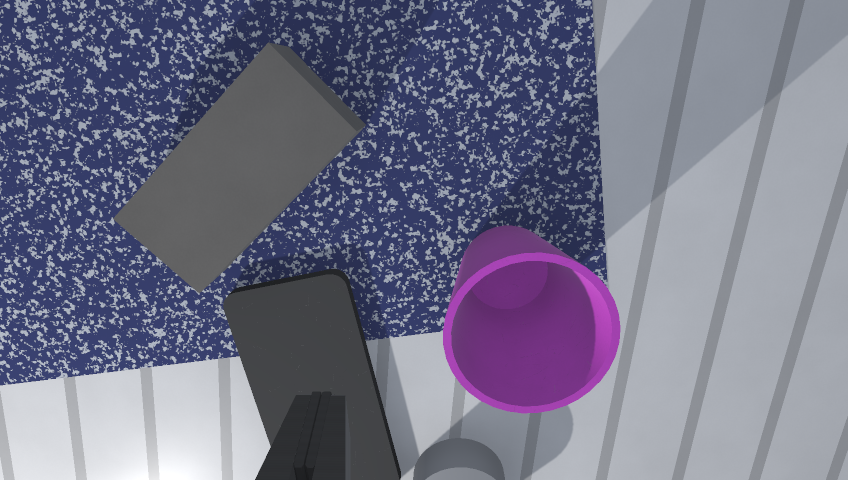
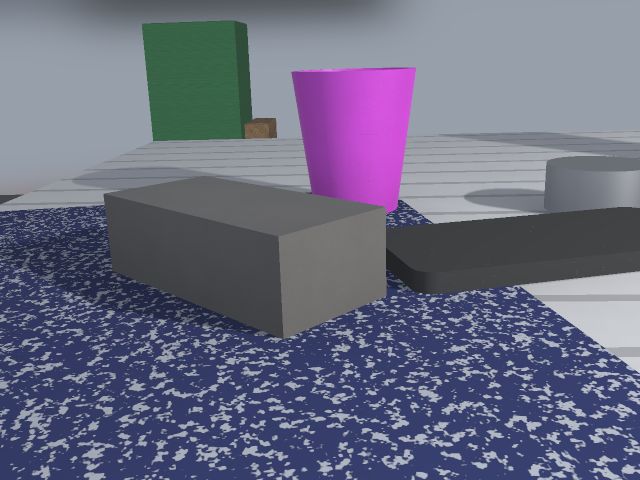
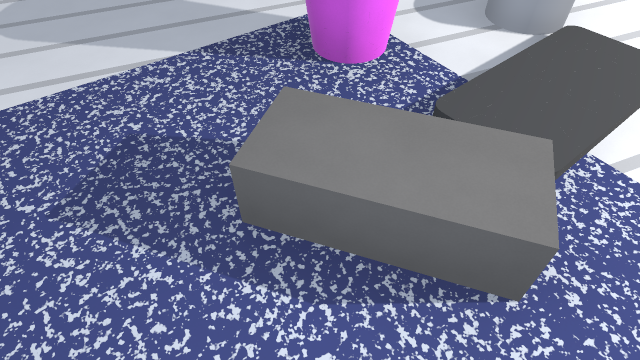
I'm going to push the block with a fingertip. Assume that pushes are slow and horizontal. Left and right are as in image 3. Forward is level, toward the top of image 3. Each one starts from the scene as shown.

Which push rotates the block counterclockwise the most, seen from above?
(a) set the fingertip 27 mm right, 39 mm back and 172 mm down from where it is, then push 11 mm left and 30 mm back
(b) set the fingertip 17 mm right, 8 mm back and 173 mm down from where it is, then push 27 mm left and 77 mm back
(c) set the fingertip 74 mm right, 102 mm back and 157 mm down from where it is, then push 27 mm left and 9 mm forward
(b)

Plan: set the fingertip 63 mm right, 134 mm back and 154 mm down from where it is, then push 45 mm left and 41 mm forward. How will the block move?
It slides along with almost no turn.

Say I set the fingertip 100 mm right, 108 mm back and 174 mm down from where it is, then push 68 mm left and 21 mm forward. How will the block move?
It slides along with almost no turn.

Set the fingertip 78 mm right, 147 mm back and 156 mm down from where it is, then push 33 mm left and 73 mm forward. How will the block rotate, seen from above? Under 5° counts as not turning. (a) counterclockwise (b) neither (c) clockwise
a

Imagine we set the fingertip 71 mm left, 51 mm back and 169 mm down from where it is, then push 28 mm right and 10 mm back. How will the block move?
It slides along with almost no turn.

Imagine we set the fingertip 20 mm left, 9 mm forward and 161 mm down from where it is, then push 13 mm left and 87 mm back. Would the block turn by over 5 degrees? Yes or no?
Yes

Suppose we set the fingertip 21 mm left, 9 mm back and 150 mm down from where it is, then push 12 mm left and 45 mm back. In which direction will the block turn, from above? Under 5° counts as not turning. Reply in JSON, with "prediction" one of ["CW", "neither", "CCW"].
{"prediction": "CCW"}
